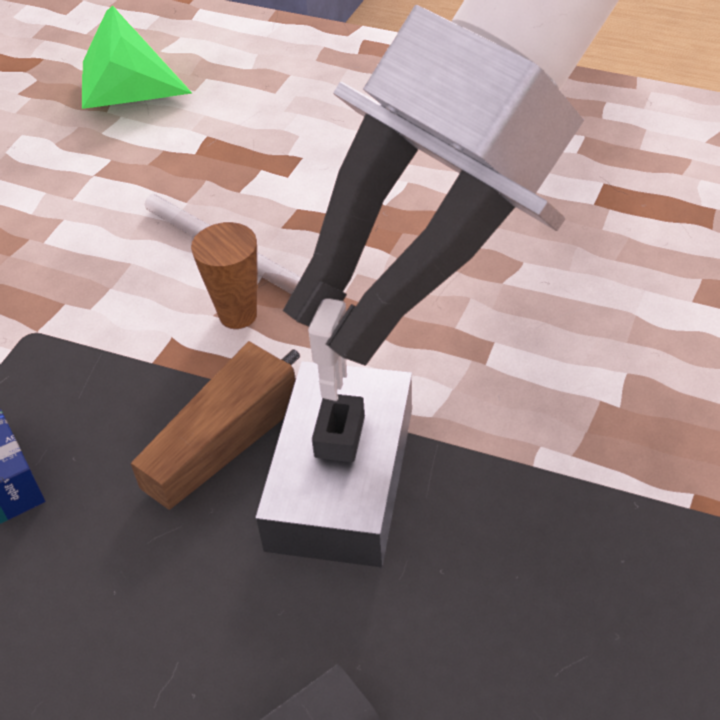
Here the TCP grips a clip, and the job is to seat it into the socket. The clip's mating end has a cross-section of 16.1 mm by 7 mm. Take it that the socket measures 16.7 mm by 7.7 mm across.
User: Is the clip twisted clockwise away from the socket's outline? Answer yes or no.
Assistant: Yes
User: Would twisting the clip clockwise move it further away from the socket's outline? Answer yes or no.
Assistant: Yes
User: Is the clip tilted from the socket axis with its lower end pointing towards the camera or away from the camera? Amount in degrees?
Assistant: Away, 0.2 deg
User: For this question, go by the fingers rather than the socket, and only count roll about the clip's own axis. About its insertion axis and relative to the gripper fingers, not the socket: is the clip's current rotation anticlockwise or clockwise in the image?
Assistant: anticlockwise
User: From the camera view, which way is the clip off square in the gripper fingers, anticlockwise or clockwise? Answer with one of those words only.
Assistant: anticlockwise
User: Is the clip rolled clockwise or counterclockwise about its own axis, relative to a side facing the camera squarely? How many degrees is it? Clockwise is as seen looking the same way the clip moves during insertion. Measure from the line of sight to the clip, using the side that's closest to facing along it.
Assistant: Clockwise, 23.1 deg
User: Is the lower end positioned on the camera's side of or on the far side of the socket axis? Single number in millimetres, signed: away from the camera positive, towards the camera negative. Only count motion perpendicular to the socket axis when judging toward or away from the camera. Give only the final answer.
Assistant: 0.0
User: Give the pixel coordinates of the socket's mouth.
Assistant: (338, 418)
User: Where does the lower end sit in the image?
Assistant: (334, 386)
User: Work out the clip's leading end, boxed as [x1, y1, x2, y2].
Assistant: [320, 372, 347, 400]
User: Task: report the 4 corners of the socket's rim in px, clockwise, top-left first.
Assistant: (333, 402), (350, 404), (342, 434), (325, 432)
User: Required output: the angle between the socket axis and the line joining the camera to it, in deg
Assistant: 38.9 deg
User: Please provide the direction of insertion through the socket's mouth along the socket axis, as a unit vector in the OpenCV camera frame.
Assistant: [0.05, 0.67, 0.74]
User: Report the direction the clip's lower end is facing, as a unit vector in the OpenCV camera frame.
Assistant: [0.05, 0.67, 0.74]
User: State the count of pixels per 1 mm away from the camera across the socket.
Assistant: 1.8
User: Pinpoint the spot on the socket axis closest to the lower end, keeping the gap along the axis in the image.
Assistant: (334, 386)
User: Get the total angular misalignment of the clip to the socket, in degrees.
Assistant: 0.2 deg
